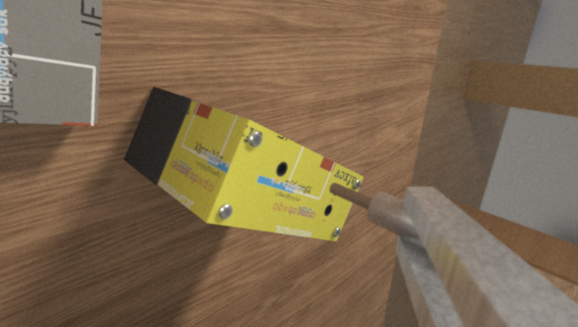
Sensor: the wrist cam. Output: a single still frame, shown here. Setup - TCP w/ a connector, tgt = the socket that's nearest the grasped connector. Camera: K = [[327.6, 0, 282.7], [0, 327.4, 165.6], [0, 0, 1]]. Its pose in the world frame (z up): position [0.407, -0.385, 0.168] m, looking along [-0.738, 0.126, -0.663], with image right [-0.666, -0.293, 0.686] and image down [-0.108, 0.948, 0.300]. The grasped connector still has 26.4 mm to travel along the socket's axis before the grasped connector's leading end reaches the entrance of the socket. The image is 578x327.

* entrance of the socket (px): (281, 169)
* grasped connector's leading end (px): (331, 187)
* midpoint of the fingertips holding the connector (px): (411, 217)
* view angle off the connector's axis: 58°
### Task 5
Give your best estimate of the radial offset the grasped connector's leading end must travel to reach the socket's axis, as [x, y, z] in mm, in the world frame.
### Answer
[-1.5, 1.6, 0.0]
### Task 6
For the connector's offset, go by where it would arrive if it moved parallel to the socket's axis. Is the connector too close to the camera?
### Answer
Yes.
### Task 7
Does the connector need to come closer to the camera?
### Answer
No.
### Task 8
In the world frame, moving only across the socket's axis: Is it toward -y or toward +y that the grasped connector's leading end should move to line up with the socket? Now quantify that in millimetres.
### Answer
1.6 mm +y
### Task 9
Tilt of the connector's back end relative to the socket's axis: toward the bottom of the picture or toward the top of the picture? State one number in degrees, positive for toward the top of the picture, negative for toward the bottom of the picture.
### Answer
0
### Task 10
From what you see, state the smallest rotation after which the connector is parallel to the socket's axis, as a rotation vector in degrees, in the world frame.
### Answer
[0, 0, 0]
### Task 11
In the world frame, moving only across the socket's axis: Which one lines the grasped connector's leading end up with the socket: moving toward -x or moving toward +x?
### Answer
-x
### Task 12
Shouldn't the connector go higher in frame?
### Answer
No
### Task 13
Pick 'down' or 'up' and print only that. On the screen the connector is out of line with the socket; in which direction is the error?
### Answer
up
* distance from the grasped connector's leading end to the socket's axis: 2.2 mm
